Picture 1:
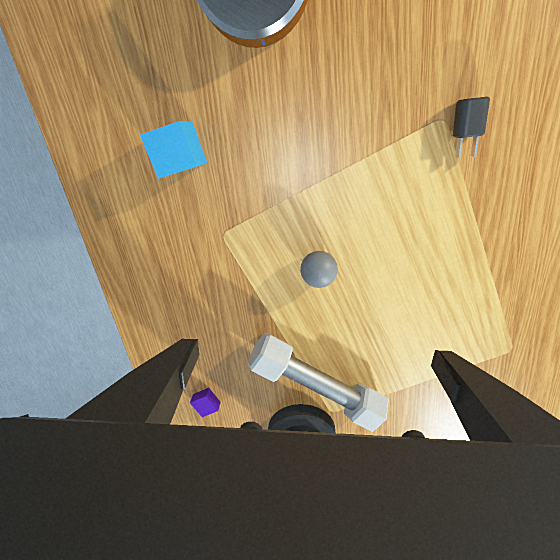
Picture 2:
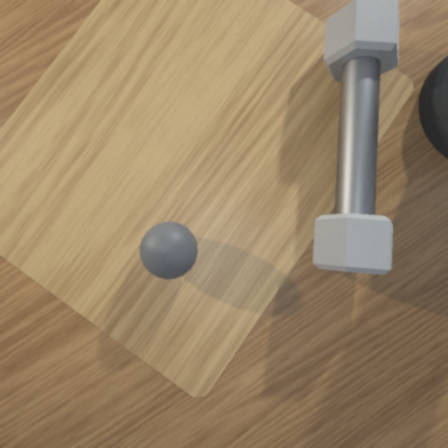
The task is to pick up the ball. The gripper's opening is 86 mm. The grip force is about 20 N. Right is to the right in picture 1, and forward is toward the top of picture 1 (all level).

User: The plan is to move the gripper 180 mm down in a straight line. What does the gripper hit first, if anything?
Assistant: Nothing
